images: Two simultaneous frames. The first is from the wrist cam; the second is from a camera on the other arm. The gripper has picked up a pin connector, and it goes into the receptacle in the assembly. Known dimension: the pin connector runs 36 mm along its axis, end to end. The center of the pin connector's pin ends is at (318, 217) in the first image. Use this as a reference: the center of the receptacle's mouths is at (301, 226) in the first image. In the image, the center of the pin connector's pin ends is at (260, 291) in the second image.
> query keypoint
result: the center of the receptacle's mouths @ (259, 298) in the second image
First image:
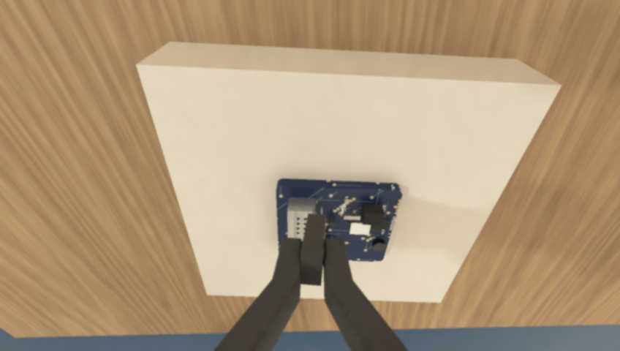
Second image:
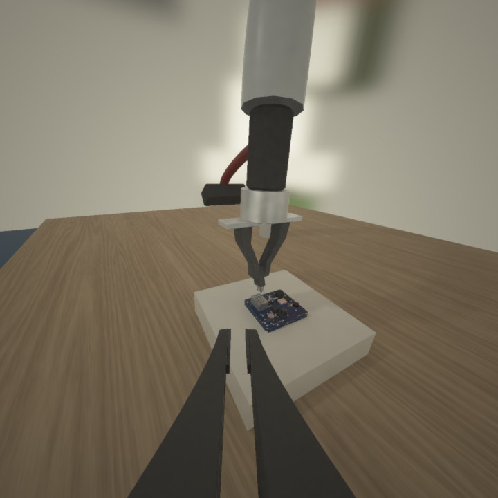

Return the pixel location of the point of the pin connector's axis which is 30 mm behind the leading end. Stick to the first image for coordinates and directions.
(312, 258)
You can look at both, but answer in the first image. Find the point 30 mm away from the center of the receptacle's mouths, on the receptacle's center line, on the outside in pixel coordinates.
(298, 278)
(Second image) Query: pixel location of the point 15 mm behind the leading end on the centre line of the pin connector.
(259, 280)
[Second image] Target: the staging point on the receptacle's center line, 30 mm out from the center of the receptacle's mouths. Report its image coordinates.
(261, 279)
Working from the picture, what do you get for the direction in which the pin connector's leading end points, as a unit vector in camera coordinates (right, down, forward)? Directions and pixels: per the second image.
[0.15, 0.97, 0.20]
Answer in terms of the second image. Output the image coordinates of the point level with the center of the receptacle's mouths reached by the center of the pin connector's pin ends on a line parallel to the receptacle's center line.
(260, 293)
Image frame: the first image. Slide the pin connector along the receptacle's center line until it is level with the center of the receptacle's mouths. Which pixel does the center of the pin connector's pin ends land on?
(318, 212)
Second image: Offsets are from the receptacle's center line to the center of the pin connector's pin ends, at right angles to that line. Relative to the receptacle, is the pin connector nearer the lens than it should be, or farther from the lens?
Farther
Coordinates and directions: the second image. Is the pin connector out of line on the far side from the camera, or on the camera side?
On the far side from the camera, 13 mm.
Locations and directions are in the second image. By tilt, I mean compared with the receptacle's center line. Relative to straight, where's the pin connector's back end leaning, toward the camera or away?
It's leaning away from the camera.
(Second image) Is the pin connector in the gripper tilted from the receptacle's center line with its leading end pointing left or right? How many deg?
Right, 12°
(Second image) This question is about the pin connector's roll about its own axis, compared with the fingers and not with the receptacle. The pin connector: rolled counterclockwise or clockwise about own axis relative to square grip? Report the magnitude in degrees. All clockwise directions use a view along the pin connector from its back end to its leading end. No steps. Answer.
Clockwise, 1°
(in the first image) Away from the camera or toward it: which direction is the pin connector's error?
Toward the camera.
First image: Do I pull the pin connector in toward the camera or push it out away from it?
Push it out away from the camera, 10 mm.
